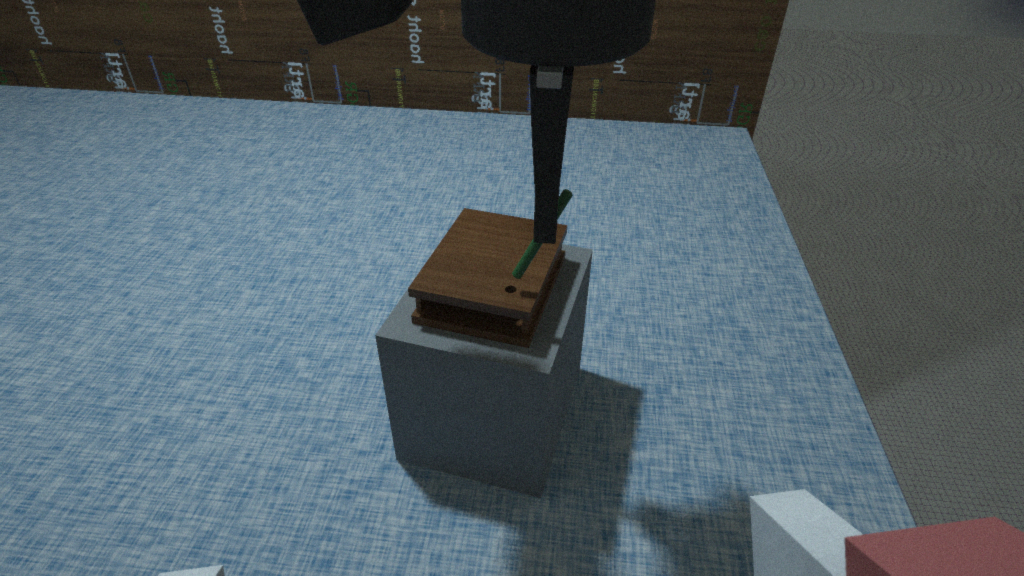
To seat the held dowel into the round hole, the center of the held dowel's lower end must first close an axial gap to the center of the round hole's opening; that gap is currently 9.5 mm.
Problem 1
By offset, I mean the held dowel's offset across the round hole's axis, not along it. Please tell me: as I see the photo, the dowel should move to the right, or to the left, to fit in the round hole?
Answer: To the left
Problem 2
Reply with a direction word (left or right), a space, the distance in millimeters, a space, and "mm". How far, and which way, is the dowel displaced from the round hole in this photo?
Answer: right 2.8 mm
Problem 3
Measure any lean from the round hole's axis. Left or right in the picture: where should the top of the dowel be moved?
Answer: Left
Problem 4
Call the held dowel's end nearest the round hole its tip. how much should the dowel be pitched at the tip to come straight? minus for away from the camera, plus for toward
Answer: -7°
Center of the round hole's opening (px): [510, 289]
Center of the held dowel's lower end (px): [516, 276]
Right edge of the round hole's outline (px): [516, 289]
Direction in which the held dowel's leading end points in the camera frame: [-0.47, 0.75, 0.46]
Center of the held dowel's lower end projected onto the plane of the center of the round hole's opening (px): [515, 290]
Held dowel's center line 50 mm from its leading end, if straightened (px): [517, 194]
